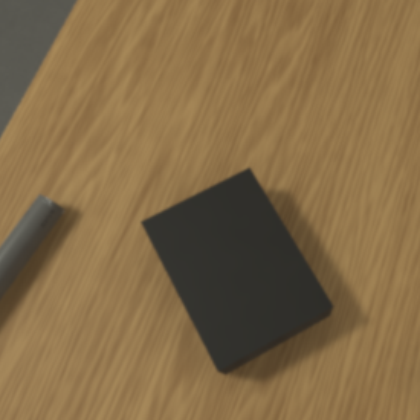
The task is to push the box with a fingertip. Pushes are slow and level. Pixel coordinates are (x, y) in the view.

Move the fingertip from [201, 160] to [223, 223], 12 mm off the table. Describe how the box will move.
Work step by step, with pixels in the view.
In the view, it goes mostly down.
The center of mass is at [237, 270].
The push's line passes through the center of mass.
Pushing down, through the center of mass, slides it with almost no turn.
Answer: It slides along with almost no turn.
